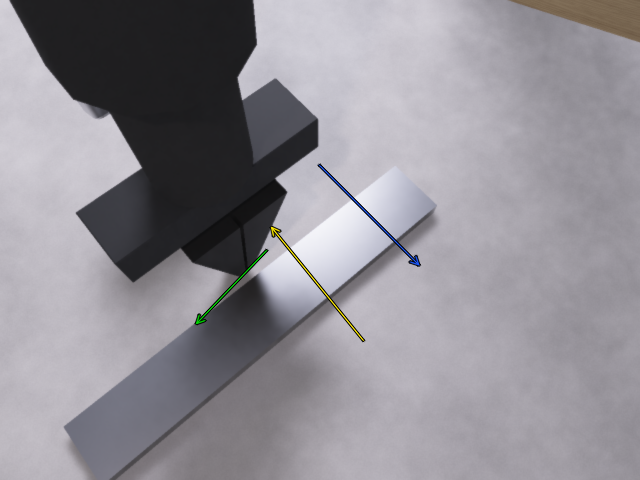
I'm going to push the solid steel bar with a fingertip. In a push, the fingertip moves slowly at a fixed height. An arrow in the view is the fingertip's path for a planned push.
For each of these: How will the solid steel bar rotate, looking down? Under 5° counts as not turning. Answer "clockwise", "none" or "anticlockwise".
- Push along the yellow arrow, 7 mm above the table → anticlockwise
